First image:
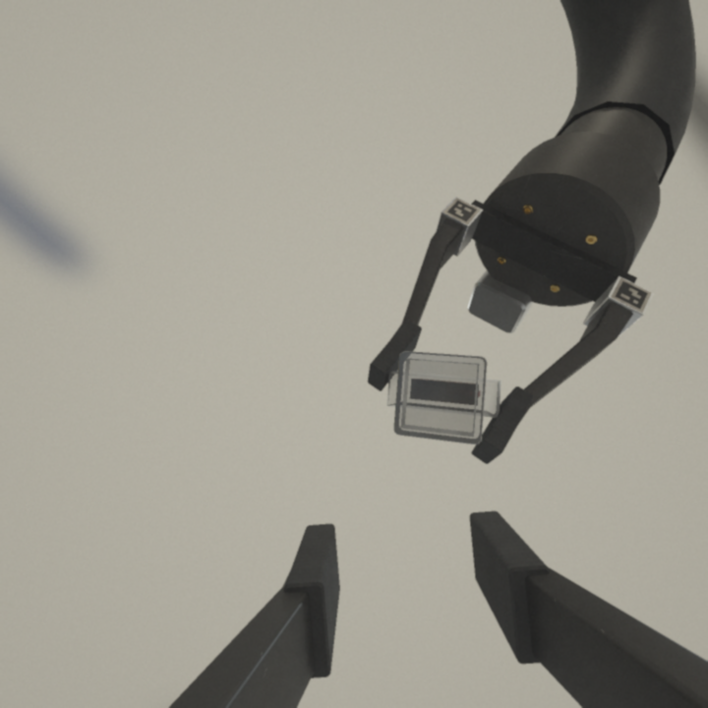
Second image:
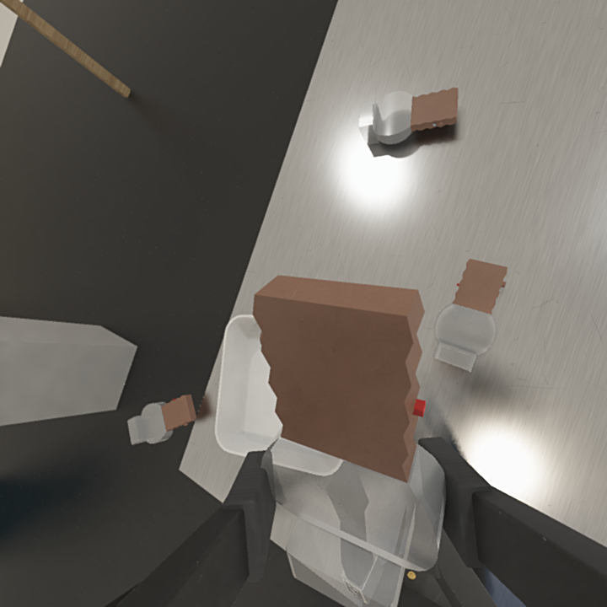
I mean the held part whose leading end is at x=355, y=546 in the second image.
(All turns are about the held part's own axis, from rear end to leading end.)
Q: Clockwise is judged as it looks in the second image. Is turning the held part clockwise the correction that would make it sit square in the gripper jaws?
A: no

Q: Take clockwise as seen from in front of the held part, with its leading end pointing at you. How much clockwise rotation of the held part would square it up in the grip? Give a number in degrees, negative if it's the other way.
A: 28

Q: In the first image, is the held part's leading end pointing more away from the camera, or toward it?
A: toward

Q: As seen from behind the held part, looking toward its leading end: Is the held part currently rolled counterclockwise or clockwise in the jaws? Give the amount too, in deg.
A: 28° clockwise
